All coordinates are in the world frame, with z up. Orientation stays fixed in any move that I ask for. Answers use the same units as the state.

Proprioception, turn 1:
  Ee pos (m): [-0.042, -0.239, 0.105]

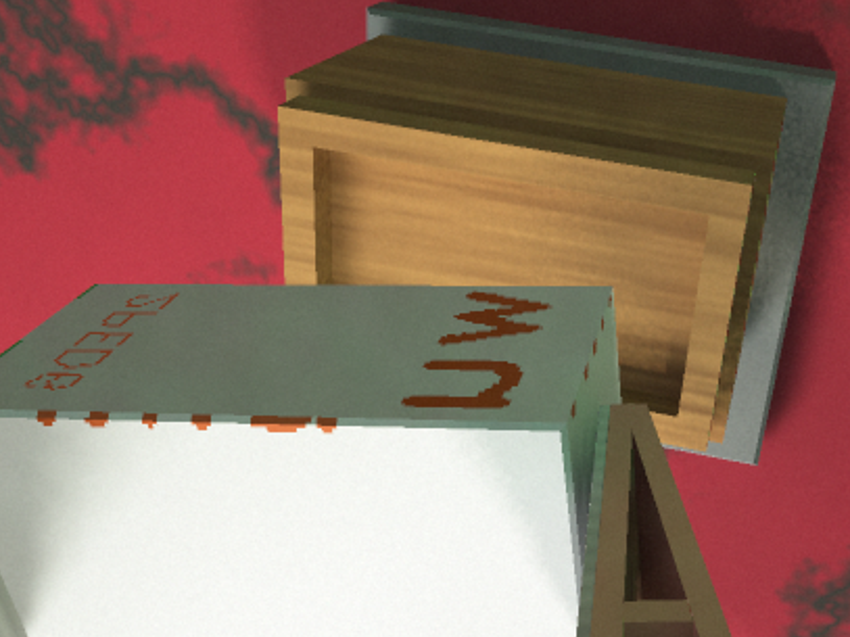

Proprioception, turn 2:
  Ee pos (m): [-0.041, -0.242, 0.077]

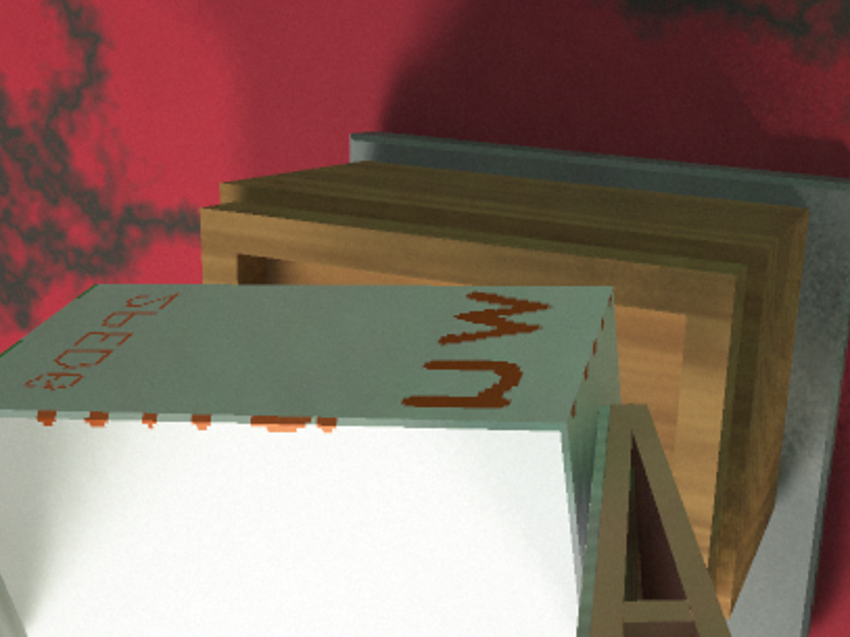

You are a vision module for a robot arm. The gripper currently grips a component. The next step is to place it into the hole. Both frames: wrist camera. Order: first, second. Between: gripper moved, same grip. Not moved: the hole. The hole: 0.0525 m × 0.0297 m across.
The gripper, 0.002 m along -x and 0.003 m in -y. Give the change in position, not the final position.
[-0.002, -0.003, 0.000]
